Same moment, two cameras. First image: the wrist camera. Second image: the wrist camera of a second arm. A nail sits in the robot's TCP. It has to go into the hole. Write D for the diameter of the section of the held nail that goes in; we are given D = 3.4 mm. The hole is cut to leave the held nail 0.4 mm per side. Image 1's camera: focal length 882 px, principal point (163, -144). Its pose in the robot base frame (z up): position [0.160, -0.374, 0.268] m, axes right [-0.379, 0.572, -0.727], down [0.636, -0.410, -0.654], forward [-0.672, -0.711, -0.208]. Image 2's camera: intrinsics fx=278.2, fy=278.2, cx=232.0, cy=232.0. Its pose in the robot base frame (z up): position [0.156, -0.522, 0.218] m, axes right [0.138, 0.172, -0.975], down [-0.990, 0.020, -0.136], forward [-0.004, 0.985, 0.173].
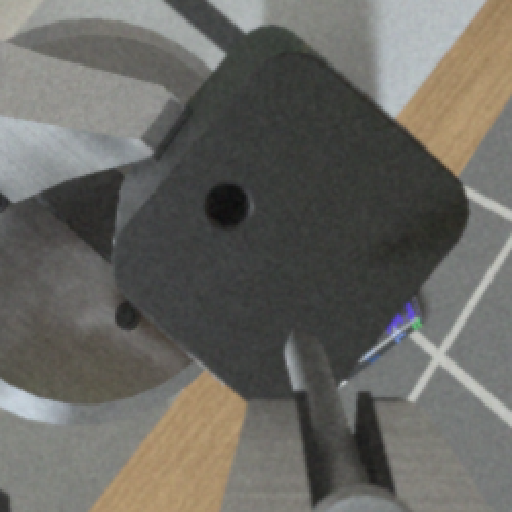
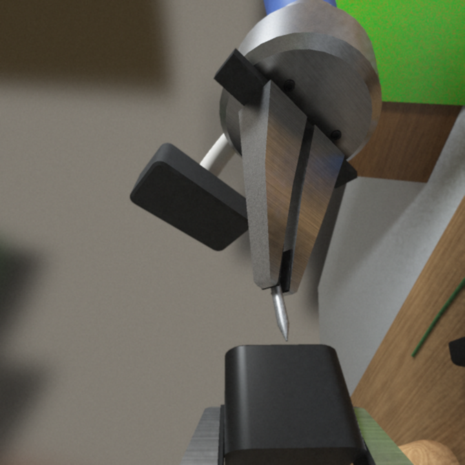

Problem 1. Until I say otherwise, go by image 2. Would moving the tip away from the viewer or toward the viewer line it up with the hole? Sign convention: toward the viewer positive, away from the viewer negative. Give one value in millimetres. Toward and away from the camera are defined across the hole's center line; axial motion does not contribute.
-1.5
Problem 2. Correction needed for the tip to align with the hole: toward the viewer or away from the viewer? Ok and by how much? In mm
Away, 1.5 mm
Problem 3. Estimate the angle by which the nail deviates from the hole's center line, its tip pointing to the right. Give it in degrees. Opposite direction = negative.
+1.6
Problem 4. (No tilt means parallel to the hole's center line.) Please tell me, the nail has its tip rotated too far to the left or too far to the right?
Too far to the right.
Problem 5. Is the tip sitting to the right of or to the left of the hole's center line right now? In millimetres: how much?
Right, 10.5 mm
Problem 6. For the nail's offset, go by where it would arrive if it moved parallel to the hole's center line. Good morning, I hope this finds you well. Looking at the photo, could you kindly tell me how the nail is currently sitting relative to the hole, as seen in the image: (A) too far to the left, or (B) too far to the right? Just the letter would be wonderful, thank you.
B
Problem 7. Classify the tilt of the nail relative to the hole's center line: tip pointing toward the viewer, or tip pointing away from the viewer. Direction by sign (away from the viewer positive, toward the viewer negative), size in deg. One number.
-0.3
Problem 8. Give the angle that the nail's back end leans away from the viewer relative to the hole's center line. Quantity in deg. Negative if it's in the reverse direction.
+0.3
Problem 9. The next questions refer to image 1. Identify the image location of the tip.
(296, 326)
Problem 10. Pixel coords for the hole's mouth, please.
(228, 206)
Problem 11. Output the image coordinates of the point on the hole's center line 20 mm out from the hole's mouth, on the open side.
(248, 295)
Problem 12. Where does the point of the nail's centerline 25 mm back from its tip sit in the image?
(348, 502)
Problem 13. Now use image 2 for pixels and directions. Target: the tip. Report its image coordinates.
(286, 340)
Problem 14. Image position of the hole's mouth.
(250, 370)
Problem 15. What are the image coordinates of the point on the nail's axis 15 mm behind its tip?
(277, 296)
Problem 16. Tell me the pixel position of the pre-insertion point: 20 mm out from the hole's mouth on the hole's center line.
(246, 305)
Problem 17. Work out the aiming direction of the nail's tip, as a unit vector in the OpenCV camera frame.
[0.04, 0.64, -0.76]
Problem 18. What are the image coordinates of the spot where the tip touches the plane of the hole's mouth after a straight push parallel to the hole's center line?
(290, 364)
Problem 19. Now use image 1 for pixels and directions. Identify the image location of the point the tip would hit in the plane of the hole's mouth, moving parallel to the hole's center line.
(286, 295)
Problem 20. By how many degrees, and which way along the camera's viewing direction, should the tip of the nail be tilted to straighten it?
1.6° toward the camera
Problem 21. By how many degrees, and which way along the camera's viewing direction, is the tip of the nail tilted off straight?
1.6° away from the camera
